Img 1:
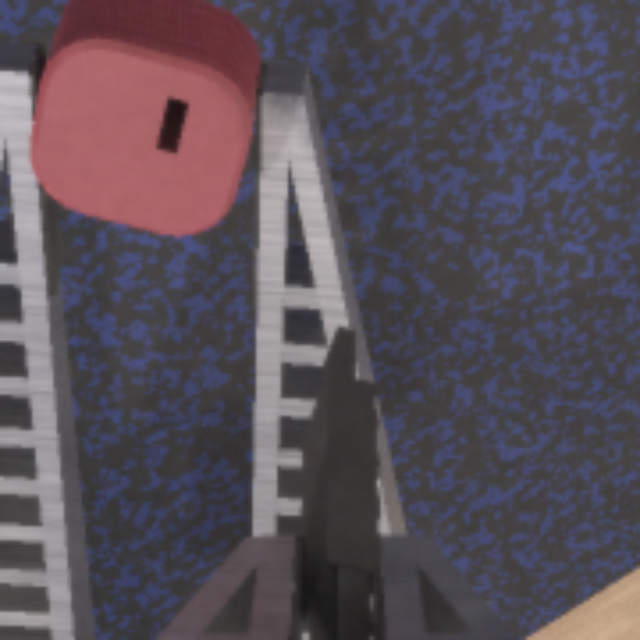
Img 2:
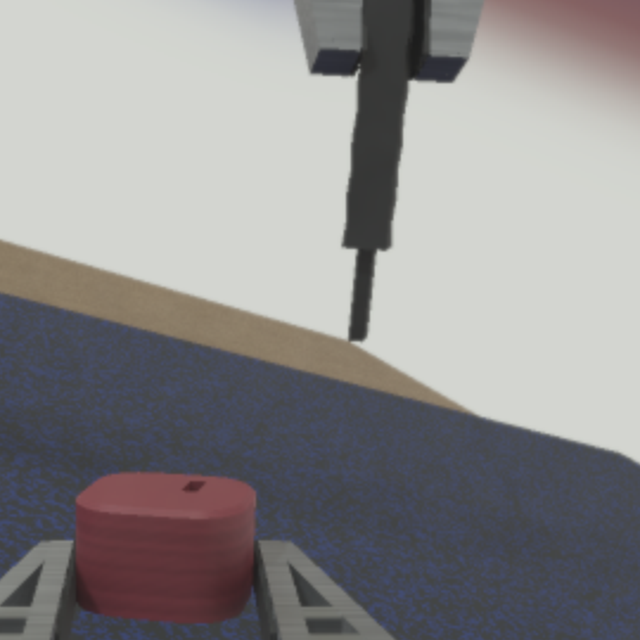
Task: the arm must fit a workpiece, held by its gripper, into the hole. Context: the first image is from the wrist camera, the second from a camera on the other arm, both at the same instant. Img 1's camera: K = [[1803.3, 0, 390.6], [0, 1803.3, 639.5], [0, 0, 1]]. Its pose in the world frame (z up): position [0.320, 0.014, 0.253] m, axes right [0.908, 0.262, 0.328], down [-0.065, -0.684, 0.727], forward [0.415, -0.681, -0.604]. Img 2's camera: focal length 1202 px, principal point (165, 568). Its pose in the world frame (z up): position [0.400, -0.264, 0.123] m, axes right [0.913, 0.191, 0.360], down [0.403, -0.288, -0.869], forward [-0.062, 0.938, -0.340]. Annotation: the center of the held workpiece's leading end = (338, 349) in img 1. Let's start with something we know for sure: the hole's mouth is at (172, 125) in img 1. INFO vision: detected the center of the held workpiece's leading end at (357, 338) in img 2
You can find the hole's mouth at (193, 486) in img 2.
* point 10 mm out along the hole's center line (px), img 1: (163, 170)
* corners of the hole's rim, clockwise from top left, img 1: (168, 96), (189, 102), (176, 154), (156, 148)
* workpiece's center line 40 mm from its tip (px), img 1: (339, 598)
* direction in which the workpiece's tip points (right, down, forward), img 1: [-0.02, -0.72, 0.70]
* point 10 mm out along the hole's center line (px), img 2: (195, 419)
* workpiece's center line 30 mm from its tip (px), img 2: (382, 93)
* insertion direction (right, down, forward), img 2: [-0.02, 0.95, 0.30]
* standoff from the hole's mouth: 23.3 mm
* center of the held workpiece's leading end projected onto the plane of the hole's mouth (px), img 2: (346, 510)
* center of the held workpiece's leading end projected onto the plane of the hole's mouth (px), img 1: (344, 236)
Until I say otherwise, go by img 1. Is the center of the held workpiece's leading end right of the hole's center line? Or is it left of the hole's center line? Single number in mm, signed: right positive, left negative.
21.7
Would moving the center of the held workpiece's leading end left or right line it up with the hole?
left
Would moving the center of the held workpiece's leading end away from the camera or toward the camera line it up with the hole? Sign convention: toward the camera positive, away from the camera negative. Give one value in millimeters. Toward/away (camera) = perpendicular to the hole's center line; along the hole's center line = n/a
11.3
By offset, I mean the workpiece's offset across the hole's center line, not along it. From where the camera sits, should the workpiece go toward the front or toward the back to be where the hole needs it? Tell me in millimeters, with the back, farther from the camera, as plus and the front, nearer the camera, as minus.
-11.3 mm
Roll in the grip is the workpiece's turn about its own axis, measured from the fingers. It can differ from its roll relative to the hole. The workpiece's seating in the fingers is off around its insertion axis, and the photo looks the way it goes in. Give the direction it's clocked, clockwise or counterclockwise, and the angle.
clockwise, 17°
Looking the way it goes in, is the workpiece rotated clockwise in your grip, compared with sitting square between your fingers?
Yes
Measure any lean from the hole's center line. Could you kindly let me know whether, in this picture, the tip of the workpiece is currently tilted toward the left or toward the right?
The tip is tilted toward the left.
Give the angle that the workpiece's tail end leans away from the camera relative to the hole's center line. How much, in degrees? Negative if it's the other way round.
1
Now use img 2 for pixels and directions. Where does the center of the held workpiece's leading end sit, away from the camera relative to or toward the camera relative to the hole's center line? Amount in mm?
toward, 11.2 mm
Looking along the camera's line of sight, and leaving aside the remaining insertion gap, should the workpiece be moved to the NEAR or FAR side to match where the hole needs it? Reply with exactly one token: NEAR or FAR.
FAR
